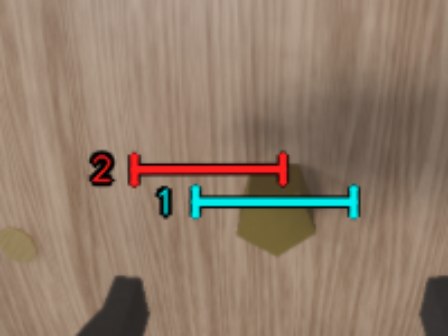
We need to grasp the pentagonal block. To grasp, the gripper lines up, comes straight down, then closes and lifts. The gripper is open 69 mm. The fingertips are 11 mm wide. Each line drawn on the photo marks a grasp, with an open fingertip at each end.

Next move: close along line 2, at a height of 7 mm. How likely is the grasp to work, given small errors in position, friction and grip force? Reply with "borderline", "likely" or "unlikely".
unlikely
